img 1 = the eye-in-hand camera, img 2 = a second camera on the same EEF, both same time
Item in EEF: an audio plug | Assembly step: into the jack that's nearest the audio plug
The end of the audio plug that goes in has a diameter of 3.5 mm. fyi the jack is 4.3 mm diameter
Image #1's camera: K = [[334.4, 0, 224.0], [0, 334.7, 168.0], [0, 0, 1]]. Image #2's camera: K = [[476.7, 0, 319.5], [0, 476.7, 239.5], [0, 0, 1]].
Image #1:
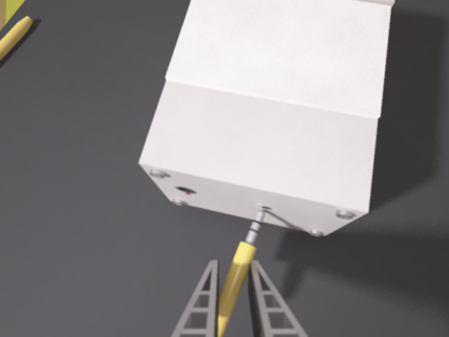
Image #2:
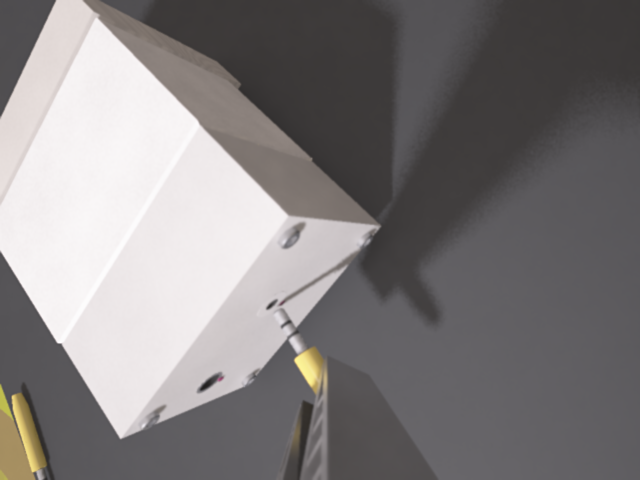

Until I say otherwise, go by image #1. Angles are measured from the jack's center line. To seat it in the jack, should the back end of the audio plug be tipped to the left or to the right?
right
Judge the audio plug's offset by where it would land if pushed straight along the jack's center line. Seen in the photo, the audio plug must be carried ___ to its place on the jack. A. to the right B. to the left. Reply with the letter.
A
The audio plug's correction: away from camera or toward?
Toward the camera.
